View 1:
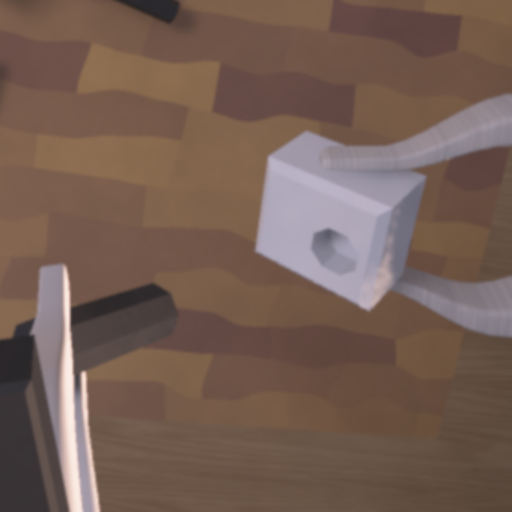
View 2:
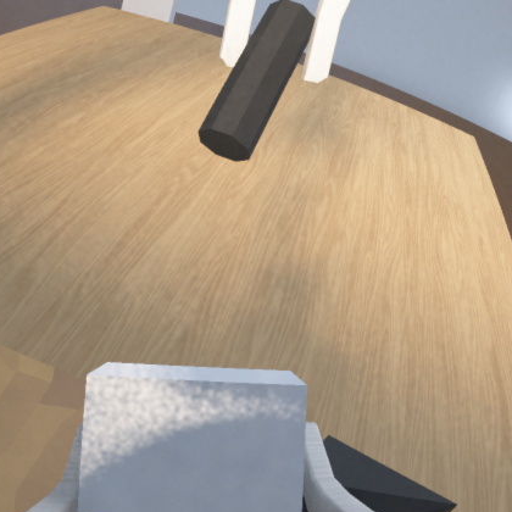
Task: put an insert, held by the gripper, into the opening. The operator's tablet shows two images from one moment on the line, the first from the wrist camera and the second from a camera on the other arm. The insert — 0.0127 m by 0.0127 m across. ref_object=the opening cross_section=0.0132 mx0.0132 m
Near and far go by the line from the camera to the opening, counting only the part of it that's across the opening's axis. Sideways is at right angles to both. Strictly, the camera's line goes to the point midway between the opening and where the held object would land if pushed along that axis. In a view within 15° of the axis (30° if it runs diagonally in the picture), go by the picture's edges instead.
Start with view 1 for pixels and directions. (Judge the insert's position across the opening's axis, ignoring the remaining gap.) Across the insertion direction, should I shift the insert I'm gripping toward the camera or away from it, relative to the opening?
I should shift it toward the camera.

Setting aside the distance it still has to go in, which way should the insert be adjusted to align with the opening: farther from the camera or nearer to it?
Nearer

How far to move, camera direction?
7.5 mm toward the camera.

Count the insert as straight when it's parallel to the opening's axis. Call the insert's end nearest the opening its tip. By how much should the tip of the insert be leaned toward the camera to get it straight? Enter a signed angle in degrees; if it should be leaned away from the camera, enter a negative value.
20.1°

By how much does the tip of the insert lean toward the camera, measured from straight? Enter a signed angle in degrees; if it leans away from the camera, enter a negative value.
-20.1°

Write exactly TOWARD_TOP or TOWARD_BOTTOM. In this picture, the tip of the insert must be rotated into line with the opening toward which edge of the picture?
TOWARD_TOP

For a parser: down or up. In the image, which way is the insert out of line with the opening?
up

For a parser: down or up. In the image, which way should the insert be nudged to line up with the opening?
down
